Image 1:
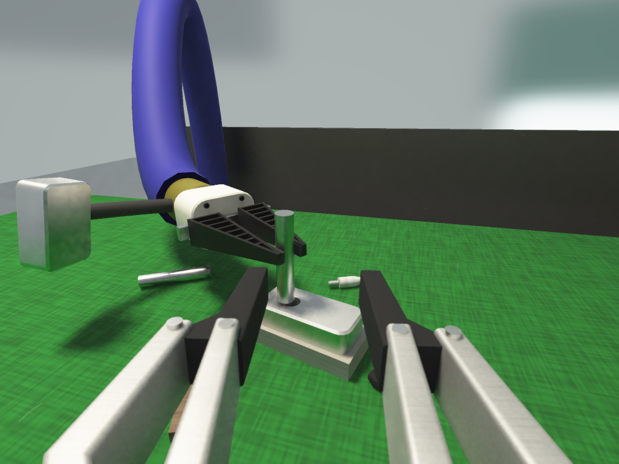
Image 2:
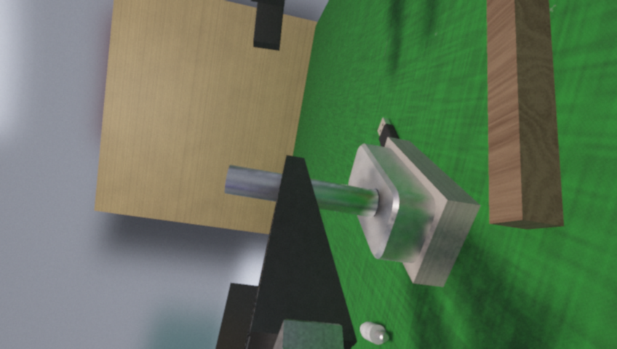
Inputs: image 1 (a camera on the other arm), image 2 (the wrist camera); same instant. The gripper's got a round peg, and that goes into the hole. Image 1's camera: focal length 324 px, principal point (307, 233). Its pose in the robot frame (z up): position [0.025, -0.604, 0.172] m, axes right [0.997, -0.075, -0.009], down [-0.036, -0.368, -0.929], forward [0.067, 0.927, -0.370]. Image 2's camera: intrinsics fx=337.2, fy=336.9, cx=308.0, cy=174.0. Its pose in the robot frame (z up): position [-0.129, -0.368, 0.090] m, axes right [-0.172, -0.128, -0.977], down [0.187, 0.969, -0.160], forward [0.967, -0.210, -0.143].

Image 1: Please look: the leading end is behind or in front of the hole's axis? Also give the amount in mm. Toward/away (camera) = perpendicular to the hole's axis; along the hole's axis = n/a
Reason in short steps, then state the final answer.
Image 1: leading end at (285, 298), hole at (291, 301)
Image 2: leading end at (373, 203), hole at (373, 202)
Let g be the gap along the axis, d the offset away from image 1's camera, and s the offset to the right in image 1
s ≈ -3.9 mm
In image 1 it looks 2.0 mm out along the axis: 0.83 g + 0.55 d + 0.01 s = 2.0
In image 2 it looks 0.4 mm across the axis (down is positive): 0.99 d + 0.16 s = 0.4
Solving: g = 1.8 mm, d = 1.0 mm
So: 1.0 mm behind

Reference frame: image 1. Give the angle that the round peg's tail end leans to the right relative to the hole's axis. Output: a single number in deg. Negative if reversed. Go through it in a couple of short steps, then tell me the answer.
Leading end at (285, 298)
50 mm back along its center line: (284, 238)
If it were straight, that would be at (283, 238)
The difference has a component of 1.2 px to the right
At about 1.42 px/mm, that's 1.2 / 1.42 = 0.8 mm
Its tail end leans asin(0.8 / 50) = 1° that way, so its leading end points to the left
So: 1

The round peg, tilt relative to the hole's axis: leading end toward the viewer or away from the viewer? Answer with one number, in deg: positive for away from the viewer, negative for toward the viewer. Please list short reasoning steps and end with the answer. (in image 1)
If it were straight, the round peg would be seen about 57° from end-on
It's seen about 56° from end-on
Its tail end leans 57 - 56 = 1° toward the viewer, so its leading end points away from the viewer
So: 1

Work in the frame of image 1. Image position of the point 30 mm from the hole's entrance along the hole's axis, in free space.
(290, 266)

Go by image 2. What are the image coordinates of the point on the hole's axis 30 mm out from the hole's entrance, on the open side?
(314, 193)

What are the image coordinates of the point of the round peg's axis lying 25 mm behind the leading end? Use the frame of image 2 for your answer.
(322, 194)

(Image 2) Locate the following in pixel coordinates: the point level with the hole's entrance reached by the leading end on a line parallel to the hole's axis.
(376, 204)

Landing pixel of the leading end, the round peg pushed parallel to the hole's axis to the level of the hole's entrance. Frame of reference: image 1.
(286, 300)

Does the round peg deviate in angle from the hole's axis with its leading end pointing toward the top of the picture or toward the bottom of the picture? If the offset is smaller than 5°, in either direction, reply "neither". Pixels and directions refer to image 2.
neither

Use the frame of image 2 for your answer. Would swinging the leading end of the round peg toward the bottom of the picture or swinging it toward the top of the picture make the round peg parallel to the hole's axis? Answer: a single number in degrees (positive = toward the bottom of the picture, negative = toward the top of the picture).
-1

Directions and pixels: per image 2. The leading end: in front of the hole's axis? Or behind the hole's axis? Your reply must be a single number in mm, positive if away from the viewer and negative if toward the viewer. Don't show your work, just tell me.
-4.1

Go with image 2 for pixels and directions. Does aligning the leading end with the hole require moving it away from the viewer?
yes

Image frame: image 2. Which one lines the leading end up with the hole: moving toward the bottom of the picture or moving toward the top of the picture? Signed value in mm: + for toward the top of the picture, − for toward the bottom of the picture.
0.4

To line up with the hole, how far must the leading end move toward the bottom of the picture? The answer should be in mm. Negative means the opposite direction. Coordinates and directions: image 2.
-0.4
